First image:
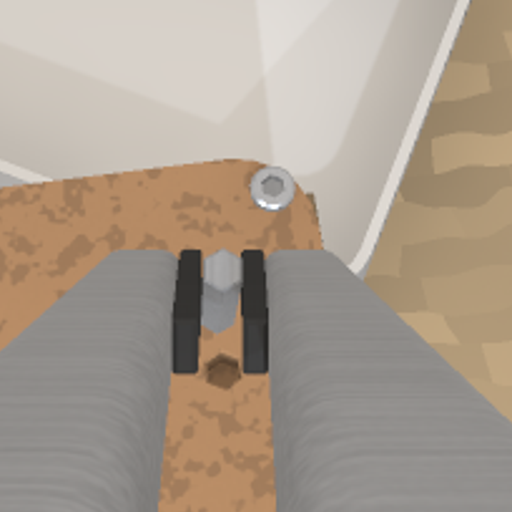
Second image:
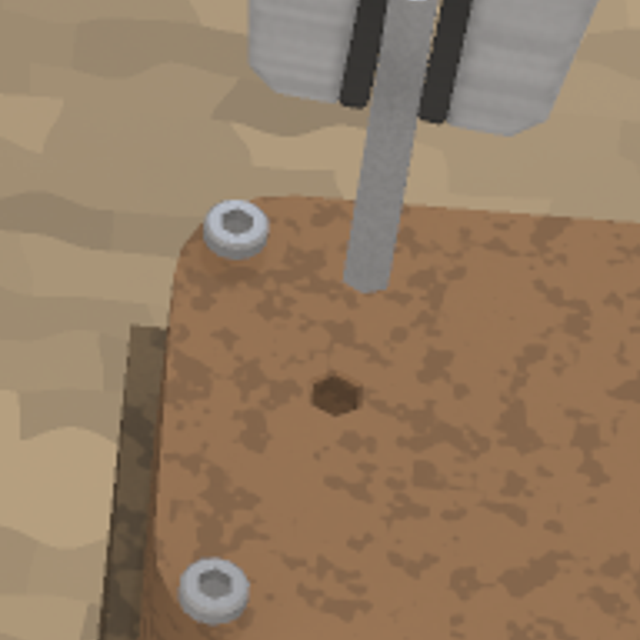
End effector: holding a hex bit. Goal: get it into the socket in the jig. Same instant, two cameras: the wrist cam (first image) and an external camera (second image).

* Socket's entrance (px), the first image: (223, 369)
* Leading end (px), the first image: (217, 315)
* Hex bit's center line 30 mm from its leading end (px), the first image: (222, 272)
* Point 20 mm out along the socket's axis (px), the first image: (224, 325)
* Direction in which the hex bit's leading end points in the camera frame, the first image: [-0.03, 0.22, 0.97]
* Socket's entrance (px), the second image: (335, 393)
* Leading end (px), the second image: (366, 279)
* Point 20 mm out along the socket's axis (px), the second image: (362, 252)
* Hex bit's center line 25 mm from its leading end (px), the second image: (404, 50)
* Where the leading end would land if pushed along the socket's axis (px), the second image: (341, 409)
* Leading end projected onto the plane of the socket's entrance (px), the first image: (217, 357)
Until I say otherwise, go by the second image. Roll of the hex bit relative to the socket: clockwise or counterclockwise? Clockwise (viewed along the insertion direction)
Clockwise
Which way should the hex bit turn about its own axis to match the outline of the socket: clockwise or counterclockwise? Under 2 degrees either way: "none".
Counterclockwise
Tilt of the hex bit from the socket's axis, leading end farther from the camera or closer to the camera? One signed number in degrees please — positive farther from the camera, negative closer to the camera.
-9
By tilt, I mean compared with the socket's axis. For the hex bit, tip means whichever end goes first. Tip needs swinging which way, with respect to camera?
Away from the camera.
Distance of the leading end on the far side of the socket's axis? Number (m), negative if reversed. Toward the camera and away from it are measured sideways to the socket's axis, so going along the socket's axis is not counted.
-0.0017
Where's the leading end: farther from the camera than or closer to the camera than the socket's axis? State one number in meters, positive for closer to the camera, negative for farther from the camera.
0.0017
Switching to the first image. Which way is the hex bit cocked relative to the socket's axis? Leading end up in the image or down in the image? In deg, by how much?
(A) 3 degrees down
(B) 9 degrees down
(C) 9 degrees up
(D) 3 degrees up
C
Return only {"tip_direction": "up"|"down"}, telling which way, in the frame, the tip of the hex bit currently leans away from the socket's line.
{"tip_direction": "up"}
